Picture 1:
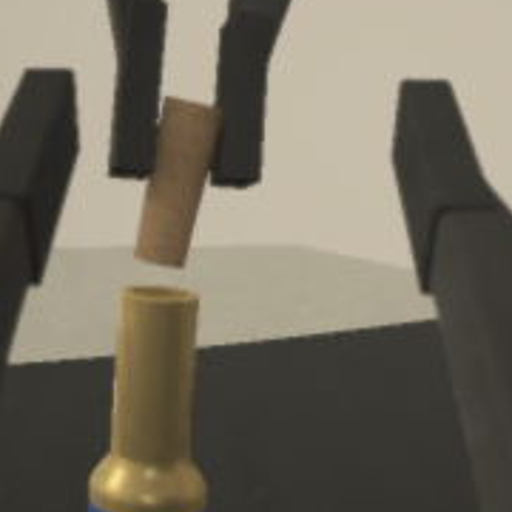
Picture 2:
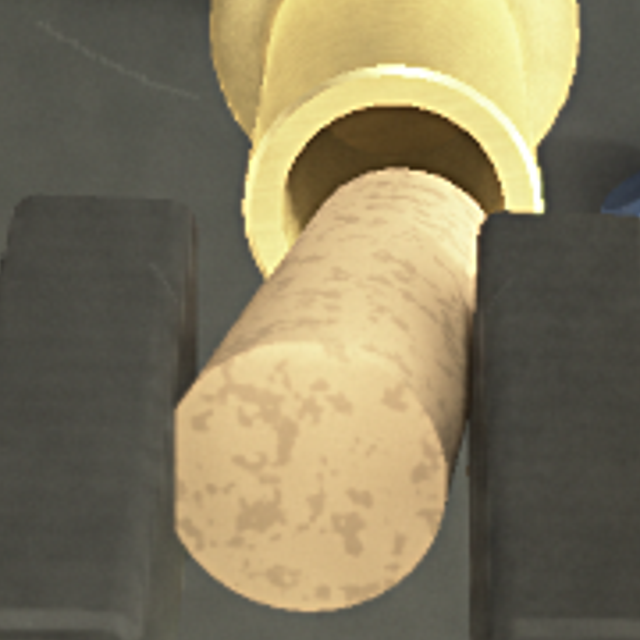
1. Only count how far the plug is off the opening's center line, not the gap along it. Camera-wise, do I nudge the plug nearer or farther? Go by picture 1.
nearer
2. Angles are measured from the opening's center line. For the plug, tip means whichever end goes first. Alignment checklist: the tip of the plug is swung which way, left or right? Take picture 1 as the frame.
left
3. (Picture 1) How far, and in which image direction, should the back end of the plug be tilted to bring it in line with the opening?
7° to the left
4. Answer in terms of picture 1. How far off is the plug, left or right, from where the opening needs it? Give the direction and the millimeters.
0.6 mm left
